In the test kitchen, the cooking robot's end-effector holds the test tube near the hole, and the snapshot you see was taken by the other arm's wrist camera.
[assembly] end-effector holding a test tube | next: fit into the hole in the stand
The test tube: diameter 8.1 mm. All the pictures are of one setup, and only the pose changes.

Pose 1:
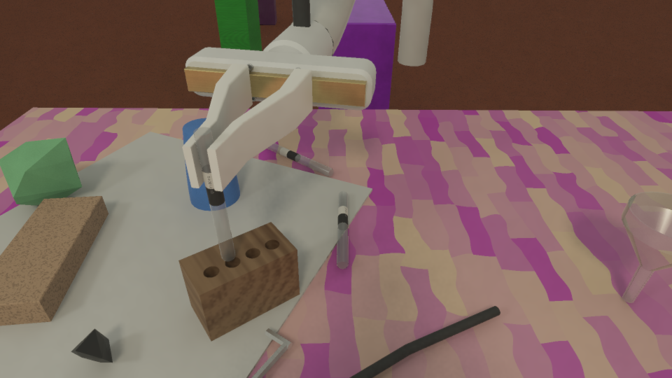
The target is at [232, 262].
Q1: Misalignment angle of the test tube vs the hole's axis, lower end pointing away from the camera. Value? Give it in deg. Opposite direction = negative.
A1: +2
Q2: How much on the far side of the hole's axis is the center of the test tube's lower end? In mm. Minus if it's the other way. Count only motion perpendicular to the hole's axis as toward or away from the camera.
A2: +4.9

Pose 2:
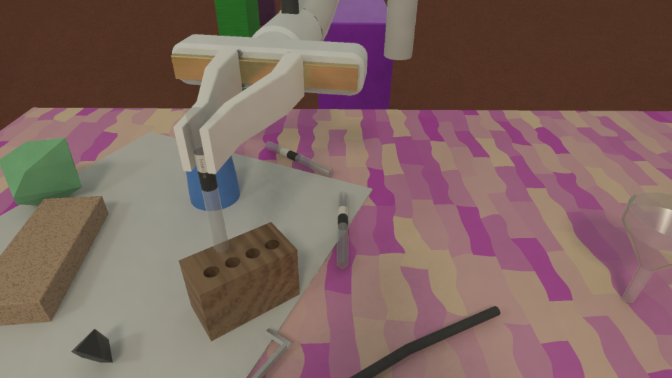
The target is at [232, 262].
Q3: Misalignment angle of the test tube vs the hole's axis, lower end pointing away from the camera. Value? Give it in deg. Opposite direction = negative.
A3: 0
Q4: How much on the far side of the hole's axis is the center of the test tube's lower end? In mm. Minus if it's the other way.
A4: +2.3

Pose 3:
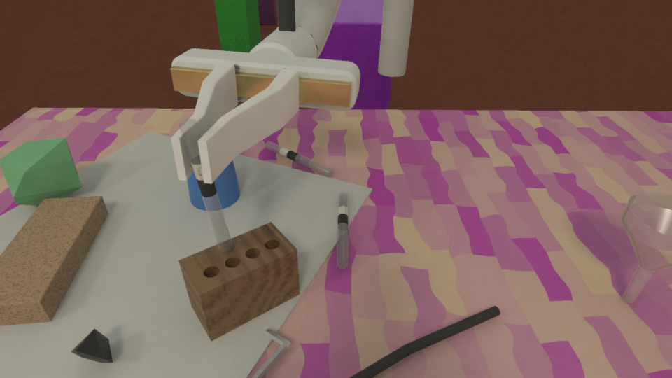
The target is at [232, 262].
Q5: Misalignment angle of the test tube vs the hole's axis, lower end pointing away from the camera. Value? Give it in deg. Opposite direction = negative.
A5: +2
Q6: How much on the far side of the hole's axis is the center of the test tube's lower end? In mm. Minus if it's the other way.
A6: +10.7

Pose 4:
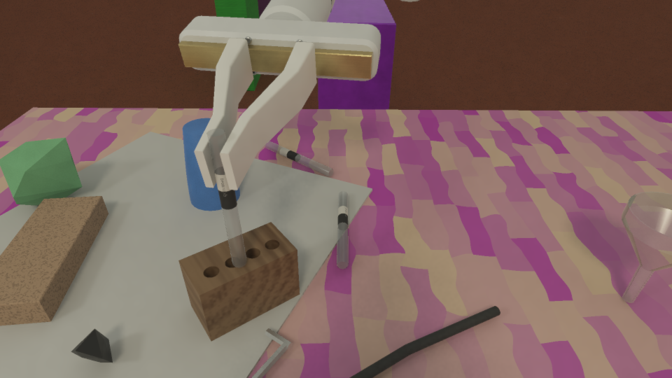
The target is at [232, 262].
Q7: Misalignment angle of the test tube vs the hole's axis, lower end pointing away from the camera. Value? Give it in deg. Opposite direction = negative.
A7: 0
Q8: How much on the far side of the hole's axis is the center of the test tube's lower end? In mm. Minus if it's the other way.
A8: -2.1

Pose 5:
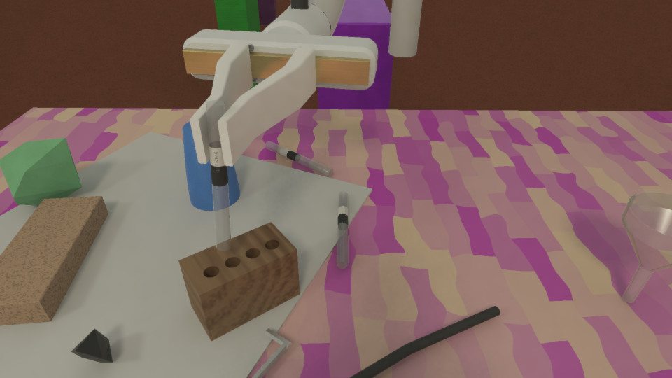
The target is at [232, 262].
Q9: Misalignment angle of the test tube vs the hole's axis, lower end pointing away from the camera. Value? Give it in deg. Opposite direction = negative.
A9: -2
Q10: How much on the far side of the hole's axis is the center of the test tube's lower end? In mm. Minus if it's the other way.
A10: -0.2

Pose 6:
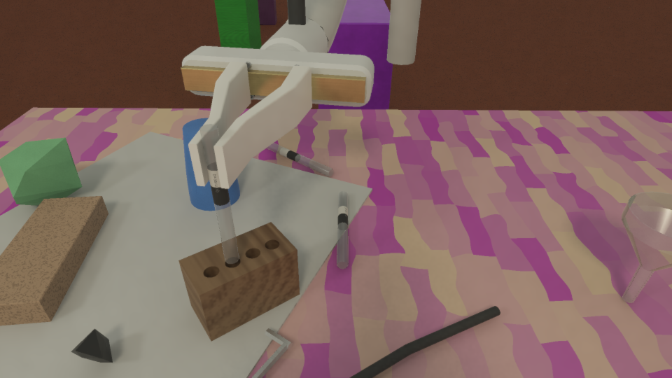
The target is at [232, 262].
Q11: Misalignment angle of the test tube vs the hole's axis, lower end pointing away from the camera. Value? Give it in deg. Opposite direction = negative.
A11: 0
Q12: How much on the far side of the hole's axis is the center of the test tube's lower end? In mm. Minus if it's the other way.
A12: 0.0

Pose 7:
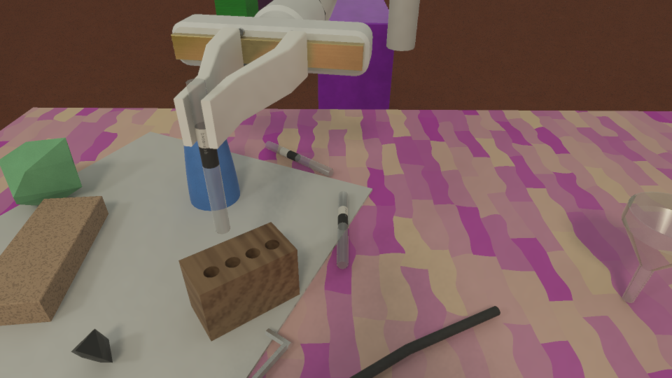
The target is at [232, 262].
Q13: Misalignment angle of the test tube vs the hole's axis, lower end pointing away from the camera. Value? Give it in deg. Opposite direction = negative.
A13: 0
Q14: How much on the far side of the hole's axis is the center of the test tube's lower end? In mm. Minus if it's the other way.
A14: +1.4

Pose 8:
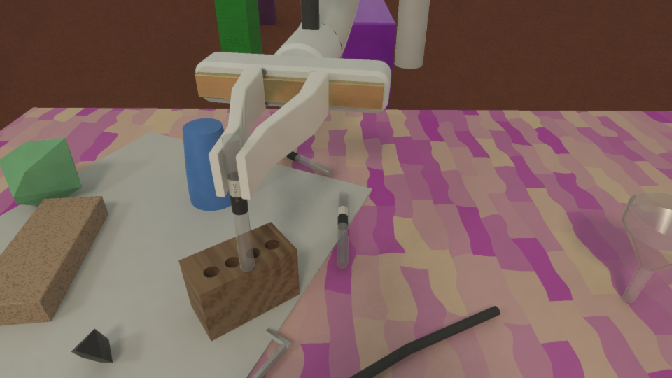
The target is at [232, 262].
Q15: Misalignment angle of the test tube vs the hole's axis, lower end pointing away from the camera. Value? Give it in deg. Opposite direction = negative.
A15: +2
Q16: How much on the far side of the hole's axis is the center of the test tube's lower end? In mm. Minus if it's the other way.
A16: -8.1
